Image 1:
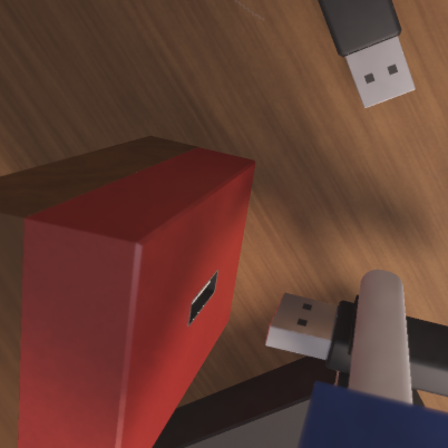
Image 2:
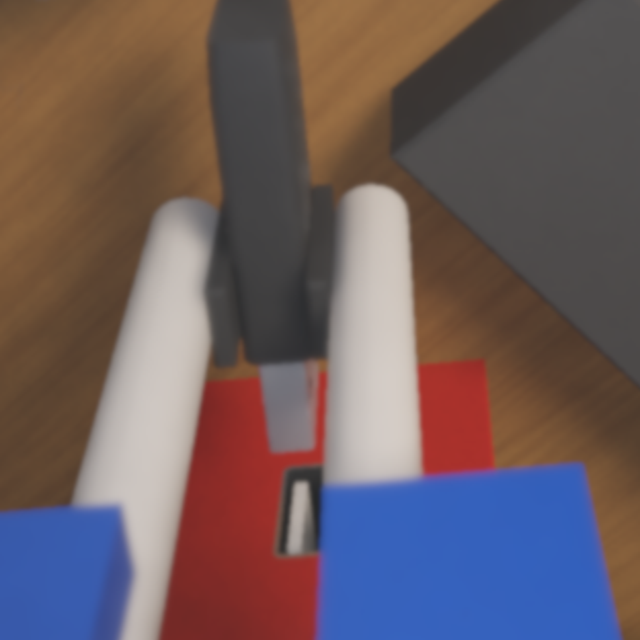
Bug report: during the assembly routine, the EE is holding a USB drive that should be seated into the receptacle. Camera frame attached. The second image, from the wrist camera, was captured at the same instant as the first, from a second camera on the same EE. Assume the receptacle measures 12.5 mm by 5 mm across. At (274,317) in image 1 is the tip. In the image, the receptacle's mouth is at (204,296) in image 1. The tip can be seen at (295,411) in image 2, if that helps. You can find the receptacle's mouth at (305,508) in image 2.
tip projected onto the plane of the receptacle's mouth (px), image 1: (201,301)
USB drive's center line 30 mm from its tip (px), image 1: (418,352)
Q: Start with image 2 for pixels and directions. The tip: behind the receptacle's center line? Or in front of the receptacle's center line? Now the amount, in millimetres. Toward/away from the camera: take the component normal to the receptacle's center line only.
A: in front, 1.0 mm
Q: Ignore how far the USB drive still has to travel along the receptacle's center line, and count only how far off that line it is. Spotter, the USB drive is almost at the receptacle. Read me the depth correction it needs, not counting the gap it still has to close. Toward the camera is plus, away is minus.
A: -1.0 mm
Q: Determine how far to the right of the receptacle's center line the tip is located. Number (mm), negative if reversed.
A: 0.5
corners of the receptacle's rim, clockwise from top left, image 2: (287,469), (330,466), (323,551), (277,555)
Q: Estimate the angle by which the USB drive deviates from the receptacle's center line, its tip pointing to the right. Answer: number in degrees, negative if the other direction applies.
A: -1.3
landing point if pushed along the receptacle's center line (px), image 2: (310,514)
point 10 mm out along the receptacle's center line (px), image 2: (294,440)
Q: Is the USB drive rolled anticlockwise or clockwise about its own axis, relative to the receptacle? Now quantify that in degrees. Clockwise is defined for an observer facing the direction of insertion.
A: anticlockwise, 1.5°
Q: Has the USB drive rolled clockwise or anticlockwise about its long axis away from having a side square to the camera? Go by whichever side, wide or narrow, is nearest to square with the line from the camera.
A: clockwise
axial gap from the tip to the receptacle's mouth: 14.7 mm
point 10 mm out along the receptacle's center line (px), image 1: (253,306)
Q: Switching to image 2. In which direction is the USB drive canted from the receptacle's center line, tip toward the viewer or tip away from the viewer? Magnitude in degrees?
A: away, 0.8°
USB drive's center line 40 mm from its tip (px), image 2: (256,77)
